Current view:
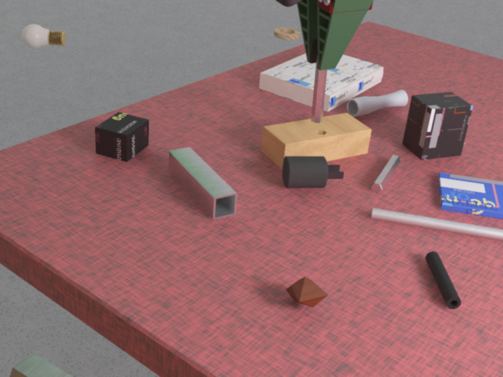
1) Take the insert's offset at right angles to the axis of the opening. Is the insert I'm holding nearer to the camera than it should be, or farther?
It's farther than it should be.
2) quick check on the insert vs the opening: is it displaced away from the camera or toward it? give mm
away from the camera, 4 mm
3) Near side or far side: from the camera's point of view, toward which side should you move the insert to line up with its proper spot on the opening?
Near side
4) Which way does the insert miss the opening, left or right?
left
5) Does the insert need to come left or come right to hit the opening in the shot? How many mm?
Right, 5 mm
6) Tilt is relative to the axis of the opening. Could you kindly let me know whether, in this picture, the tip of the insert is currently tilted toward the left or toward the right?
The tip is tilted toward the right.
